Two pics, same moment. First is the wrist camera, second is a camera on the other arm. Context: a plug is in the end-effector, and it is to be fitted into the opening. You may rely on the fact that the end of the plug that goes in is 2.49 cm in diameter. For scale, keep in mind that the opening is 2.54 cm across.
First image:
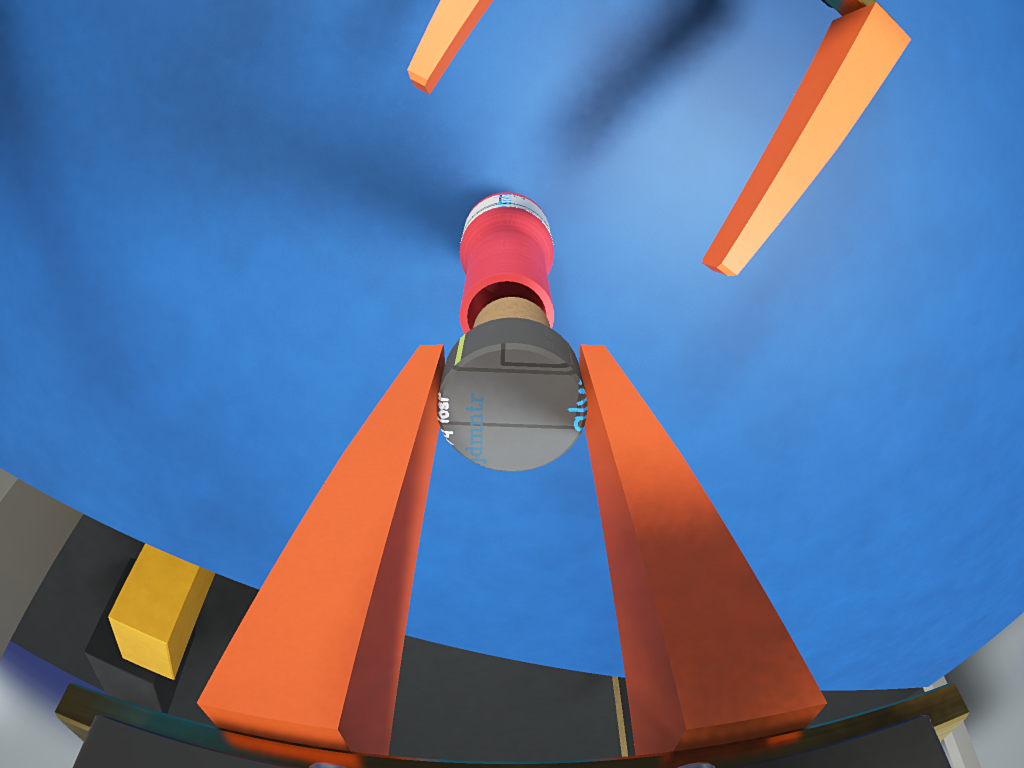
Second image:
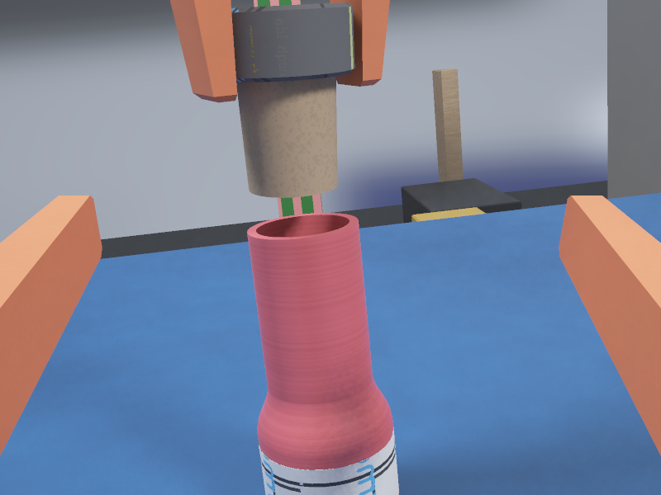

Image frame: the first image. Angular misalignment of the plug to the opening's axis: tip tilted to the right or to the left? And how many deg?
right, 0.4°
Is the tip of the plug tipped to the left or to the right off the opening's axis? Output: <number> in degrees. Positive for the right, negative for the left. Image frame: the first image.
0.4
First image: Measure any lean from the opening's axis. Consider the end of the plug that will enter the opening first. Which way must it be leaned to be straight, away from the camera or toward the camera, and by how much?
Toward the camera, 4.9°
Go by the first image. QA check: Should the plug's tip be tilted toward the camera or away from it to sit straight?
The tip should be tilted 4.9° toward the camera.
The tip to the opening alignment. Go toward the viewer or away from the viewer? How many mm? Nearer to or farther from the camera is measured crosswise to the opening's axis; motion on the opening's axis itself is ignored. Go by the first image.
0 mm
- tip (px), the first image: (511, 333)
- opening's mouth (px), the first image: (506, 317)
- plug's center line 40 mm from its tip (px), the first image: (511, 401)
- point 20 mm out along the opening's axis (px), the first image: (506, 349)
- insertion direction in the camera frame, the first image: [-0.01, -0.56, 0.83]
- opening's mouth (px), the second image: (302, 225)
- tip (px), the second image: (293, 186)
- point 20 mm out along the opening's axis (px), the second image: (294, 151)
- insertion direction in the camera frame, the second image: [0.10, 0.96, 0.25]
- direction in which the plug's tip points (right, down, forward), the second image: [0.05, 0.95, 0.32]
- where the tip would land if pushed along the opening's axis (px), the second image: (297, 226)
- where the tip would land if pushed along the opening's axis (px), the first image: (511, 317)
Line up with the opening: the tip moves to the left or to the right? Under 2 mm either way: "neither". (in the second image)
neither
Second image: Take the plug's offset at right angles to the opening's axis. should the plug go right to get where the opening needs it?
yes
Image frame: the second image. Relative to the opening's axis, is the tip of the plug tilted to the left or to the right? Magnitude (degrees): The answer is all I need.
left, 2.6°
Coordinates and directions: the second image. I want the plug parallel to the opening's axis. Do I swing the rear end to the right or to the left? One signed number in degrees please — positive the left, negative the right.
2.6
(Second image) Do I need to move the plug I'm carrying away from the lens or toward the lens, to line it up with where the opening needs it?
I need to move it away from the lens.
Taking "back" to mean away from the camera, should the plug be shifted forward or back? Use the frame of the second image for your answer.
back
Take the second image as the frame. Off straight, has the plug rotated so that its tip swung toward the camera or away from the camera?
Away from the camera
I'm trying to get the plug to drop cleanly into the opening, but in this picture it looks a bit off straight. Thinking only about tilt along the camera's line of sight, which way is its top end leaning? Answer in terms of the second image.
Toward the camera
